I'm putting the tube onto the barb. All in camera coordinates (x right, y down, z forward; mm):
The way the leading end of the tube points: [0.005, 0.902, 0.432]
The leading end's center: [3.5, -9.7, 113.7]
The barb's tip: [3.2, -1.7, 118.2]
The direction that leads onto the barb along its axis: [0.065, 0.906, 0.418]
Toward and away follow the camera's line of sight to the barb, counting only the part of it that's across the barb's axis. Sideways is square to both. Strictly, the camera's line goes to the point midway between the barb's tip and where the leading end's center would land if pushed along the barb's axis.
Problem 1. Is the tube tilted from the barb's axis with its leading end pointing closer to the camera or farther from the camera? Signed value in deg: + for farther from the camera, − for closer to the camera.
1

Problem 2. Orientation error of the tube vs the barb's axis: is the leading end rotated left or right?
left

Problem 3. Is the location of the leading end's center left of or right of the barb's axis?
right

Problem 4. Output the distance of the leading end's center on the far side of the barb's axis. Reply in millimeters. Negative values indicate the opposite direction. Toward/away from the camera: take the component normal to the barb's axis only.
-1
